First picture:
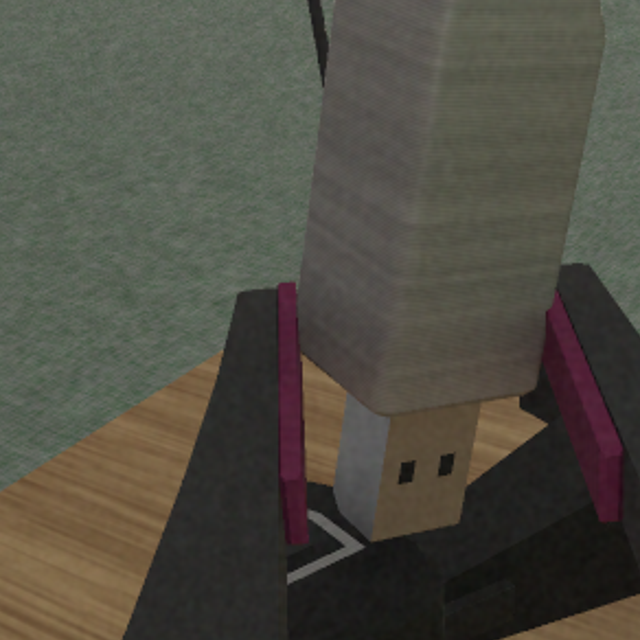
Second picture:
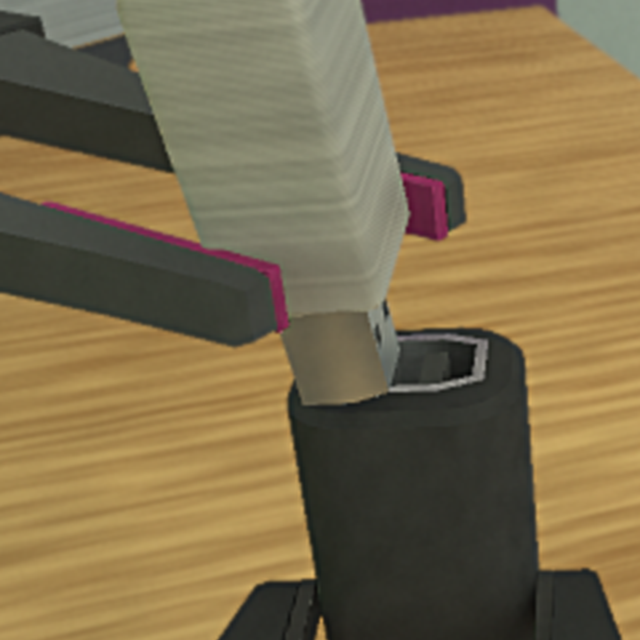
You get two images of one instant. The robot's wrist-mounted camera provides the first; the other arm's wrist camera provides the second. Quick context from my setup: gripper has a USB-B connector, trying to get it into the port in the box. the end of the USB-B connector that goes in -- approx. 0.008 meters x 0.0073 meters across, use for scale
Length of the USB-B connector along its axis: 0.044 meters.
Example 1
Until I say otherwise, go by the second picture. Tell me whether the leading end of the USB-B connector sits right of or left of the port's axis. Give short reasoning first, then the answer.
Tip at (354, 374), port at (432, 361)
Gap along the axis ≈ 3.0 mm
Pushed straight in, it lands at (358, 404)
Its miss has a component of 78.4 px left
Scale that way ≈ 11.04 px/mm
Offset = 78.4 / 11.04 = 7.1 mm
So: Left
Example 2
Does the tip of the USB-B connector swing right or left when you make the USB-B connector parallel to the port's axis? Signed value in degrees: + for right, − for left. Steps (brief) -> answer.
Tip at (354, 374)
30 mm back along its center line: (265, 68)
If it were straight, that would be at (308, 38)
The difference has a component of 43.1 px left
At about 13.55 px/mm, that's 43.1 / 13.55 = 3.2 mm
Its tail end leans asin(3.2 / 30) = 6° that way, so its tip points right
So: -6
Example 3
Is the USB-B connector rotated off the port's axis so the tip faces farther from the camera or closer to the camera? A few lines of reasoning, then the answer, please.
If it were straight, the USB-B connector would be seen about 61° from end-on
It's seen about 51° from end-on
Its tail end leans 61 - 51 = 10° closer to the camera, so its tip points farther from the camera
So: Farther
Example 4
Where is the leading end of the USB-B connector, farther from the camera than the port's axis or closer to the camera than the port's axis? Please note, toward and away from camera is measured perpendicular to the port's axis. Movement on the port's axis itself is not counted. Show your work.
The second picture: tip at (354, 374), port at (432, 361)
The first picture: tip at (388, 510), port at (271, 545)
Let g be the gap along the axis, d the offset away from the second picture's camera, and s the offset to the right in the second picture
s ≈ -7.1 mm
In the second picture it looks -0.3 mm out along the axis: 0.88 g + 0.48 d + 0.02 s = -0.3
In the first picture it looks 1.6 mm out along the axis: 0.82 g - 0.37 d + 0.44 s = 1.6
Solving: g = 3.1 mm, d = -6.0 mm
So: Closer
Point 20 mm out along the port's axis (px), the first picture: (246, 316)
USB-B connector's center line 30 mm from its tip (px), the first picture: (449, 133)
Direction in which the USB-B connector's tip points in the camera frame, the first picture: [-0.10, 0.92, 0.38]
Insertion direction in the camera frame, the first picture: [0.10, 0.90, 0.42]
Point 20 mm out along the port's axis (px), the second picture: (411, 162)
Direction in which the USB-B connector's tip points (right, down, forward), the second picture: [0.10, 0.79, 0.60]
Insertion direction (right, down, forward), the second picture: [0.03, 0.90, 0.44]
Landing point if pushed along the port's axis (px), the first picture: (390, 543)
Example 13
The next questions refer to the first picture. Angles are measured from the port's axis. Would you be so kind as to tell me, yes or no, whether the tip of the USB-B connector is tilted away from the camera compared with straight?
No
